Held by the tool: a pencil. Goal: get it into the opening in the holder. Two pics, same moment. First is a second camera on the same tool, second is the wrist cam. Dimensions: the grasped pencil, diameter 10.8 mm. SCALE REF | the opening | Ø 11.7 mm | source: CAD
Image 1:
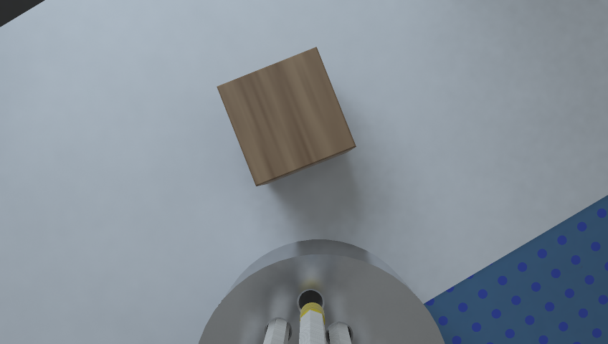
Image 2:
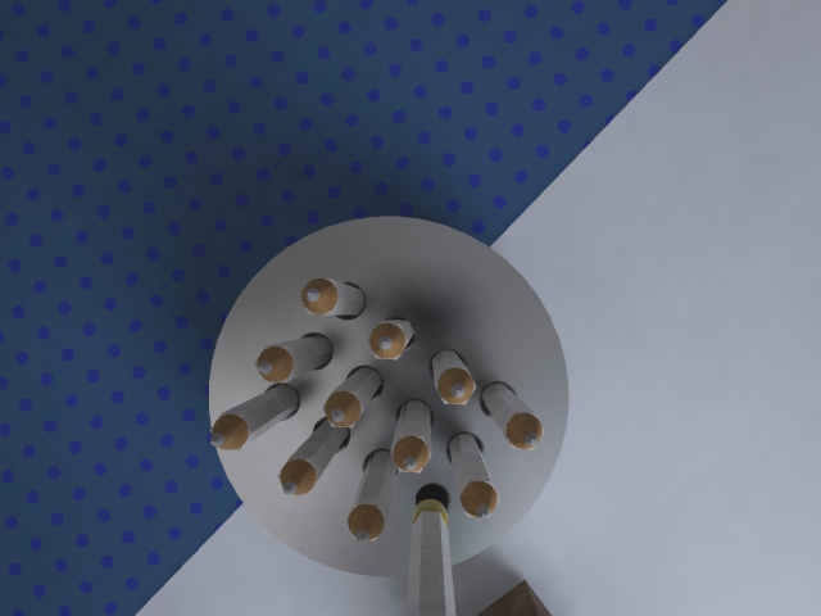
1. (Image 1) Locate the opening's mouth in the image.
x=310, y=302
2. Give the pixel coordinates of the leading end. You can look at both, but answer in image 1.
x=312, y=313
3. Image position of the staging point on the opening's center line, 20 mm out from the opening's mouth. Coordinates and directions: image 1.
x=310, y=314
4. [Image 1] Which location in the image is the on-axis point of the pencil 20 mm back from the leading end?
x=312, y=328
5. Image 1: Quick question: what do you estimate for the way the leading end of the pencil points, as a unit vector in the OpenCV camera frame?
[0.01, 0.00, 1.00]
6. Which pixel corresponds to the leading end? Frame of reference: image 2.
x=430, y=514
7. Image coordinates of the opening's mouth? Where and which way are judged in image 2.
x=432, y=501
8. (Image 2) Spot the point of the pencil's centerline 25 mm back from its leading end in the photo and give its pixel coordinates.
x=430, y=541
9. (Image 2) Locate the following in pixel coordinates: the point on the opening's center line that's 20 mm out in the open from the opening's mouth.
x=432, y=519
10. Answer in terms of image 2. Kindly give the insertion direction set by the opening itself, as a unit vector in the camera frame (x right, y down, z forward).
[0.01, 0.01, 1.00]
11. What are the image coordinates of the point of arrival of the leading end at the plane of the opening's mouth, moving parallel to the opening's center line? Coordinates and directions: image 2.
x=429, y=500
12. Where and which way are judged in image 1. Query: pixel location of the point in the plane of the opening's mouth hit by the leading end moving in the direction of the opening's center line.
x=312, y=303
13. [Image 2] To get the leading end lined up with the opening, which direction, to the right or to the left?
right
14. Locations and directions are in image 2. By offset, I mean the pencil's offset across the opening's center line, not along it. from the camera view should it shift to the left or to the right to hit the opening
to the right
